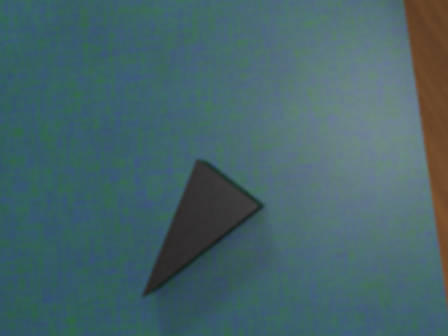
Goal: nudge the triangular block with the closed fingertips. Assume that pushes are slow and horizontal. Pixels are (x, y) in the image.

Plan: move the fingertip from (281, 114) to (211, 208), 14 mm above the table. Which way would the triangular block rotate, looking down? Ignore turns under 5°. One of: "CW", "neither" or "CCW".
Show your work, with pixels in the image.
In the image, it goes mostly down.
The center of mass is at (204, 219).
The push's line passes through the center of mass.
Pushing down, through the center of mass, slides it with almost no turn.
Answer: neither
